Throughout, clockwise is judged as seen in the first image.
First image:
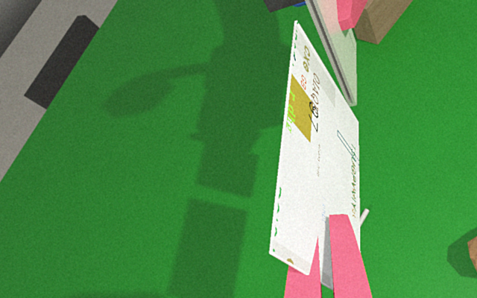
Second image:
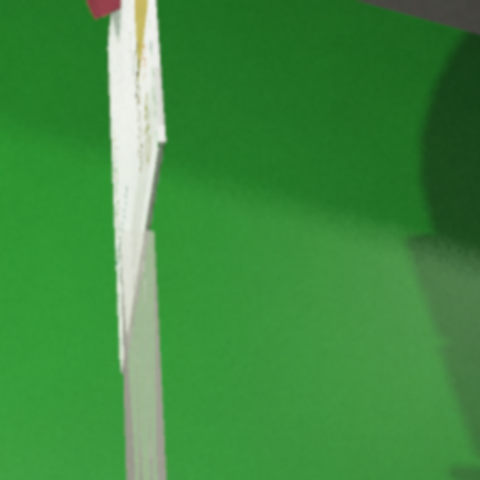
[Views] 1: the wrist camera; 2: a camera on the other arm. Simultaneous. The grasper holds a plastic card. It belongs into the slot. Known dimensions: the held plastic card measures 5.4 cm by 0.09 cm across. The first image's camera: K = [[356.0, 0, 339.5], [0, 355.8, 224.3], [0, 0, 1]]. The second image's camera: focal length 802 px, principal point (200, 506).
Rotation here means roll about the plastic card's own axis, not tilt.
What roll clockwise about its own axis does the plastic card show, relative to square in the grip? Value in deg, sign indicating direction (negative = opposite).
-26.4
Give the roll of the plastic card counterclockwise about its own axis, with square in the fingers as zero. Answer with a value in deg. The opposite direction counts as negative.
26.4
